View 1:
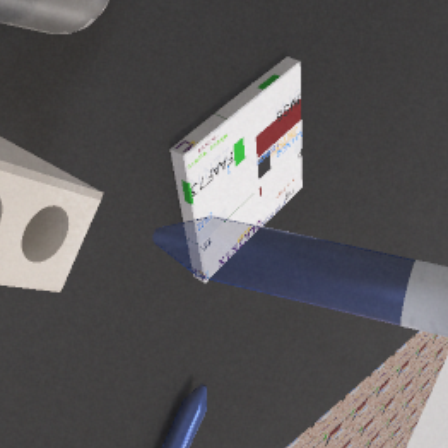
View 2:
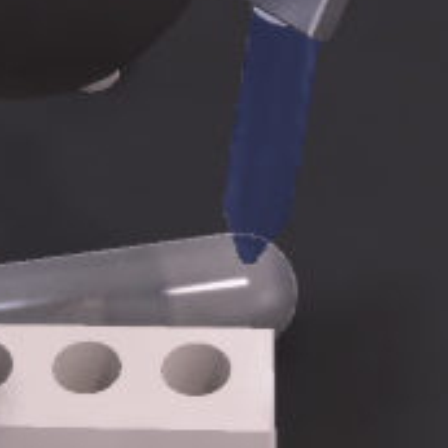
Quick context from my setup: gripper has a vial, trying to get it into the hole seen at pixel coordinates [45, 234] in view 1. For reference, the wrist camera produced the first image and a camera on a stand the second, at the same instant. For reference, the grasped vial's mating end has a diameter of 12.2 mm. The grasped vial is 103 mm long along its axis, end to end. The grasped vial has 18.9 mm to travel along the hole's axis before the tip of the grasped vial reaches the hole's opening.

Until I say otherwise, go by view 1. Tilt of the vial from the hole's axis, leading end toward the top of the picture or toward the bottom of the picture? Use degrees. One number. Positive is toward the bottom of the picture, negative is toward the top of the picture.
15

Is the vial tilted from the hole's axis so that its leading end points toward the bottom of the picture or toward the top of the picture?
Down

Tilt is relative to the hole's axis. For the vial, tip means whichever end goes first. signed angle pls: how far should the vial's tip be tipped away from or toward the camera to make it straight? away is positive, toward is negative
+6°

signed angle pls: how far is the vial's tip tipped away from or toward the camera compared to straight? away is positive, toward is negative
-6°

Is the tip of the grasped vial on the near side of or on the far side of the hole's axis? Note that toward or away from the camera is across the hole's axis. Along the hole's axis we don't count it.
Far side

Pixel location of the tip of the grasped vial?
(156, 235)

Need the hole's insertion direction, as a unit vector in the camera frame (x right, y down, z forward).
[-0.81, -0.44, 0.39]

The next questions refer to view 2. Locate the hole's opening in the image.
(196, 369)

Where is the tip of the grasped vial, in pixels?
(247, 259)

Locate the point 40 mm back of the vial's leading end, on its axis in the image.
(279, 65)

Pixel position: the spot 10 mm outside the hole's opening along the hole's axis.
(194, 332)

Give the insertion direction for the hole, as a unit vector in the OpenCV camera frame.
[0.08, 0.76, 0.64]

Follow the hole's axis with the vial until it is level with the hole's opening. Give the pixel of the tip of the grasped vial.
(249, 330)

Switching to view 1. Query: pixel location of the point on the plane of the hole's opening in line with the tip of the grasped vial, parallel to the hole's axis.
(92, 199)

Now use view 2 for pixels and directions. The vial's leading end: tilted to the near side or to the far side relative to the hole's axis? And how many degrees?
Near side, 14 degrees

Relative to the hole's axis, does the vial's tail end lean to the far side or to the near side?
Far side
